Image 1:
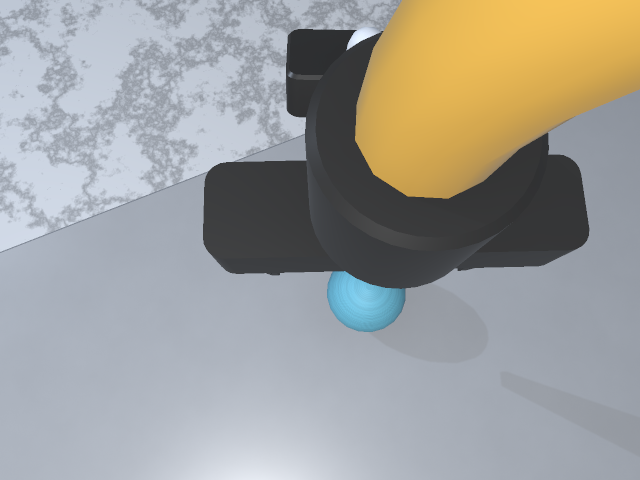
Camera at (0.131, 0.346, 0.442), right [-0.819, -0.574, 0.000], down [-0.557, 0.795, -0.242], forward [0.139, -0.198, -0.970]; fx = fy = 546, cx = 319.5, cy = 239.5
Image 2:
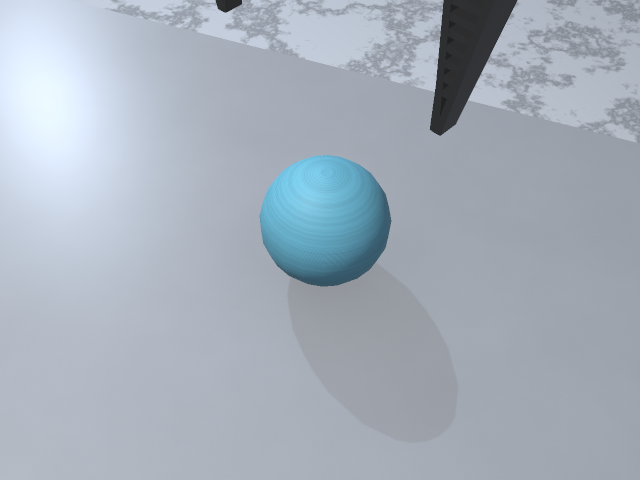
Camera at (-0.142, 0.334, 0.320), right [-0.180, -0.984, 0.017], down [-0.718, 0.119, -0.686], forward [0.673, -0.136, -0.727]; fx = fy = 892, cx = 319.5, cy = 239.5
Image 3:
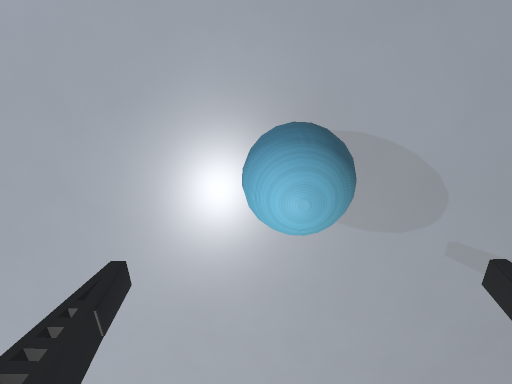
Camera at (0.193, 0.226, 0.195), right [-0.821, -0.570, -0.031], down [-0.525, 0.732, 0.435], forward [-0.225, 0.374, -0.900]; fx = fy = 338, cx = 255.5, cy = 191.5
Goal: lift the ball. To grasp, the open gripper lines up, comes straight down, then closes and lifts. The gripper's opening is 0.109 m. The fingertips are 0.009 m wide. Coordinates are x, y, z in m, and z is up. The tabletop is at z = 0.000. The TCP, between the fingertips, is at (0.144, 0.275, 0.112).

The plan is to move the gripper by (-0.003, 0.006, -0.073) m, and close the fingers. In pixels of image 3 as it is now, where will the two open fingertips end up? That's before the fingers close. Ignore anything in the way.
(181, 192) and (394, 189)

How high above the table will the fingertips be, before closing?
0.039 m

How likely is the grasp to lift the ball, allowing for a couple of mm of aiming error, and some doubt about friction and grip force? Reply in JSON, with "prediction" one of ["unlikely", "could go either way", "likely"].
{"prediction": "could go either way"}
